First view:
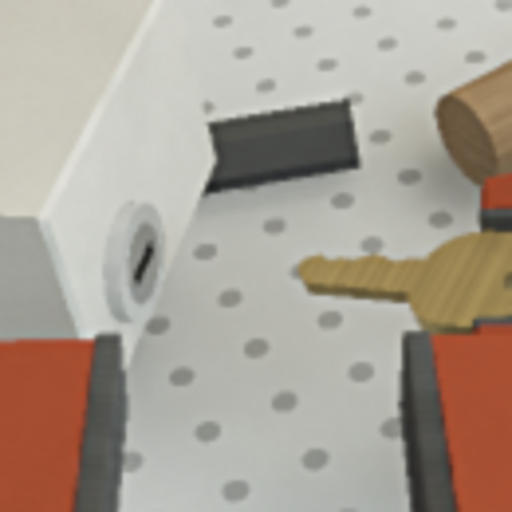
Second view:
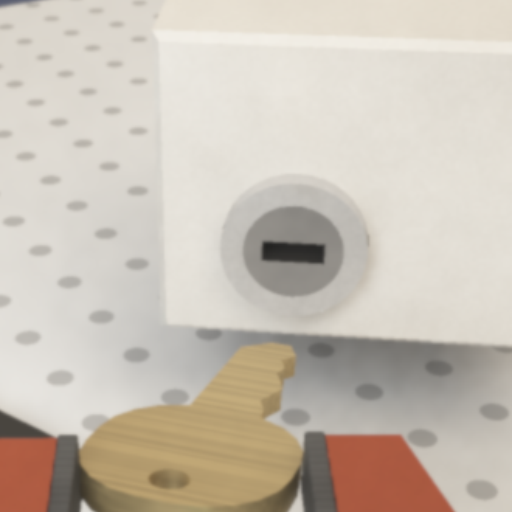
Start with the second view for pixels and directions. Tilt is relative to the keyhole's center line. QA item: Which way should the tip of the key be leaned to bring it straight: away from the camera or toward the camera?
The tip should be leaned 11° toward the camera.
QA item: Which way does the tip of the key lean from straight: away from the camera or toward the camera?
The tip leans 11° away from the camera.
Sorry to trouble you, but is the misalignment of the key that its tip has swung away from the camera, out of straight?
Yes
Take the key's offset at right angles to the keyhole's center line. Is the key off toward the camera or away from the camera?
toward the camera
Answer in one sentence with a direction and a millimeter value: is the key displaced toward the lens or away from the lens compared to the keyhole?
It is displaced 1.5 mm toward the lens.
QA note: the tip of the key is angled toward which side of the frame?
Right
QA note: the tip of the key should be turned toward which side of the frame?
Left
